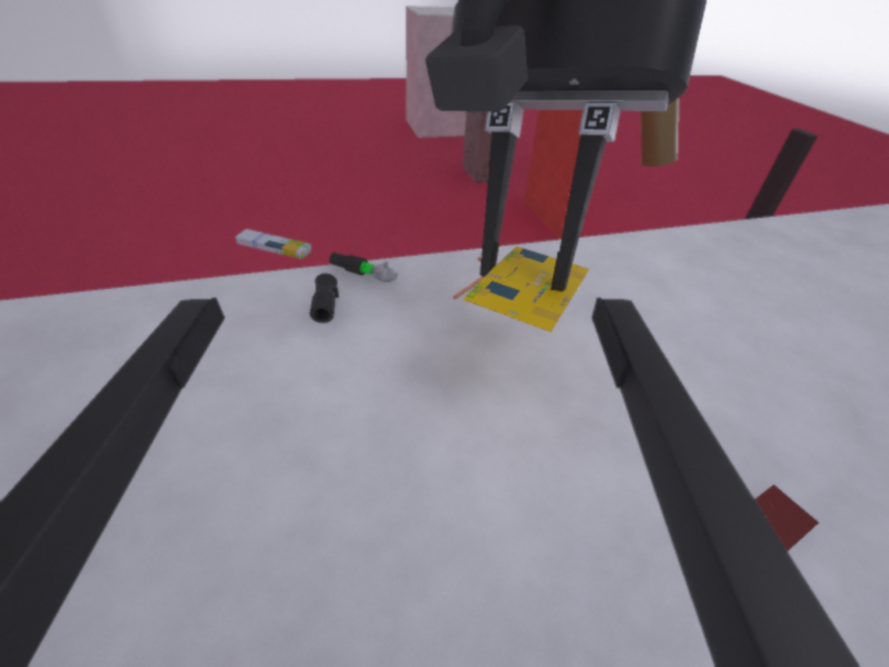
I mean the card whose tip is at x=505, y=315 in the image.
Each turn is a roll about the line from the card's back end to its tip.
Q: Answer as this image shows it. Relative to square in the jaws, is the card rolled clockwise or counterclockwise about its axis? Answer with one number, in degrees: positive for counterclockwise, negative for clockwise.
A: -9
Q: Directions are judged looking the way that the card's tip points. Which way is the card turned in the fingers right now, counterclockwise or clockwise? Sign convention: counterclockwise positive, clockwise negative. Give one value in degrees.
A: 9
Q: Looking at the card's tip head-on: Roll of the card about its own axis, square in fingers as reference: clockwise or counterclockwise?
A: clockwise
